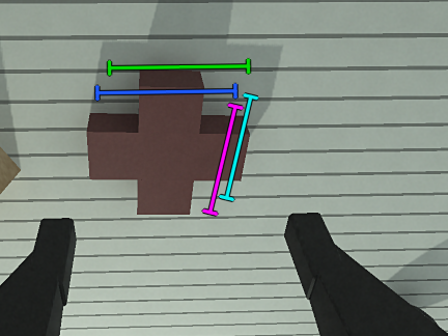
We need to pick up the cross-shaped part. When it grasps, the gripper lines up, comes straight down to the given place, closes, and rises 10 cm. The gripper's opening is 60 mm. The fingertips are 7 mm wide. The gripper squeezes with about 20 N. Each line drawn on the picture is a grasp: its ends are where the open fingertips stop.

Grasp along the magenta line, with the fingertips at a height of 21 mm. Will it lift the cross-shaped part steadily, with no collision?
No
